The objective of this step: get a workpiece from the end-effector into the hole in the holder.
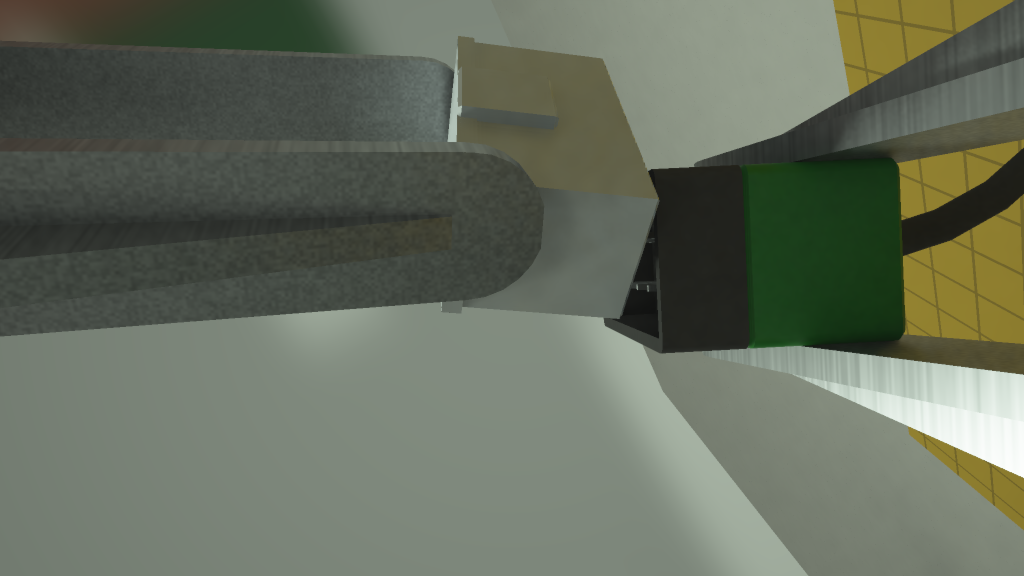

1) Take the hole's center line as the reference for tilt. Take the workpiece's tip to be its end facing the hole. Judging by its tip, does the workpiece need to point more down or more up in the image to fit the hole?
up
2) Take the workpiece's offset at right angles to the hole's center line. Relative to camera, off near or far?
Near
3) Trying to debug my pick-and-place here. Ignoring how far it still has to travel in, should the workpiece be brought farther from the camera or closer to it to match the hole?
Farther
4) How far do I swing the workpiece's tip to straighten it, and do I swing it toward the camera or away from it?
5.8°, toward the camera
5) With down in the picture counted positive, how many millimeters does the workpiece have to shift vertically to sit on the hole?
10.3 mm
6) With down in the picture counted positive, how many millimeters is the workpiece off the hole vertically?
-10.3 mm
